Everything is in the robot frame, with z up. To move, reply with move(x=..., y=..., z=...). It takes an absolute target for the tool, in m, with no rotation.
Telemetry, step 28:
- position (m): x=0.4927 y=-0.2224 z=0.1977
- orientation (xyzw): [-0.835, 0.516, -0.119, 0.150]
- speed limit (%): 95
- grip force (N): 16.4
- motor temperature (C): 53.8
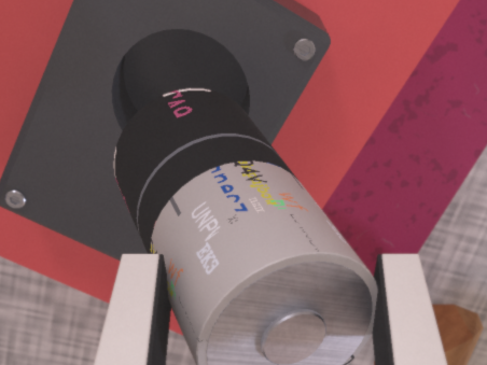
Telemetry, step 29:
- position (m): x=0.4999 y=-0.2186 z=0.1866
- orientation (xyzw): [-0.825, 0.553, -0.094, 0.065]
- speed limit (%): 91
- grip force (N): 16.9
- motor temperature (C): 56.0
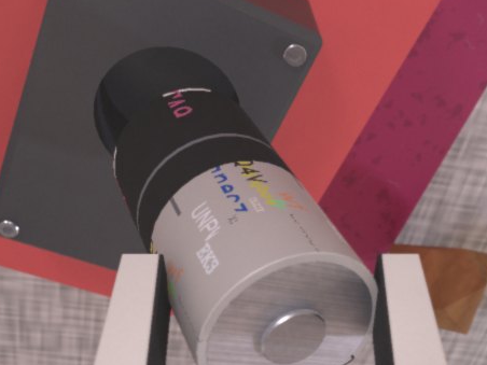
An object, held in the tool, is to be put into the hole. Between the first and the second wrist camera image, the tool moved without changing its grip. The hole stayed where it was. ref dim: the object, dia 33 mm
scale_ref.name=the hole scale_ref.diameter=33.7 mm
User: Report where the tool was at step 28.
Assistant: x=0.4927 y=-0.2224 z=0.1977

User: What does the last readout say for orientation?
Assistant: [-0.825, 0.553, -0.094, 0.065]

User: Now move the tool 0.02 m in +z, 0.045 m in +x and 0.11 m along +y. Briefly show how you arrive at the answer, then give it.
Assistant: Now at x=0.4999 y=-0.2186 z=0.1866
Move by x=0.0450 y=0.1100 z=0.0200
x: 0.4999 + 0.0450 = 0.5449
y: -0.2186 + 0.1100 = -0.1086
z: 0.1866 + 0.0200 = 0.2066
Answer: move(x=0.5449, y=-0.1086, z=0.2066)
